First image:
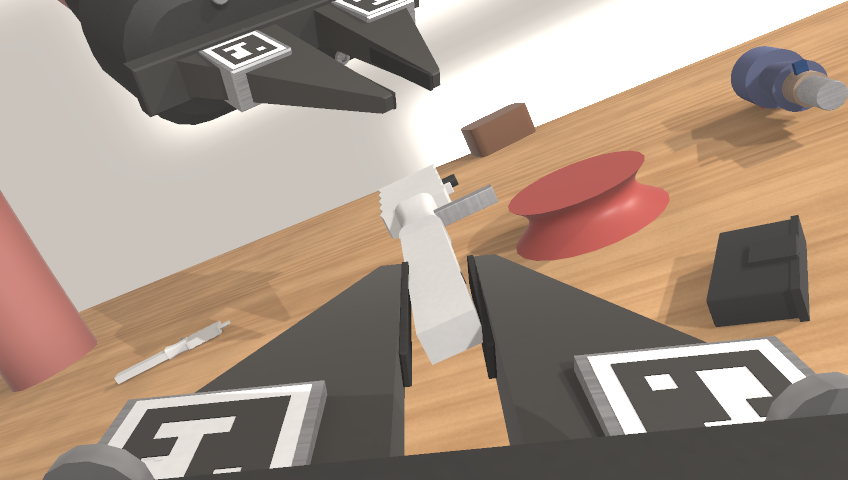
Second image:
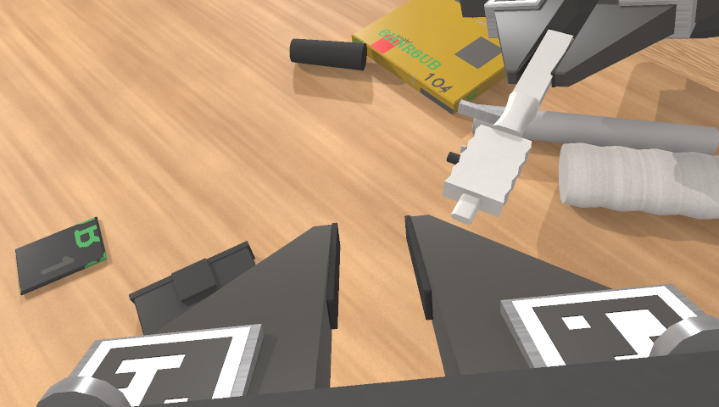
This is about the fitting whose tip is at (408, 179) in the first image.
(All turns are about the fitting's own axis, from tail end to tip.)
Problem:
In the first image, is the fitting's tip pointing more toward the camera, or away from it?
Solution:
away

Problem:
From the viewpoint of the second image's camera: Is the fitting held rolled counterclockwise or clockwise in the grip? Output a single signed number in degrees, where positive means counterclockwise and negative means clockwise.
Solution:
-18

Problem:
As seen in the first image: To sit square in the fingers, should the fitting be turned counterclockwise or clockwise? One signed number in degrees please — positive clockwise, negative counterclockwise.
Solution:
18

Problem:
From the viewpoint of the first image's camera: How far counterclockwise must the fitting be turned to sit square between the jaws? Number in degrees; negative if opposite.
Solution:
-18
